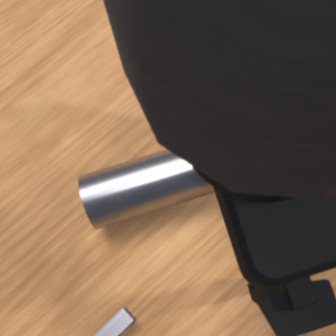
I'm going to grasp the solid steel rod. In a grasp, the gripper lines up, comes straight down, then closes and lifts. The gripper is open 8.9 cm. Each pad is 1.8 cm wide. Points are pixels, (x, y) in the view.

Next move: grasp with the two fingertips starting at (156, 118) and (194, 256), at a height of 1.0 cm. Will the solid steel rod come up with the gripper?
Yes
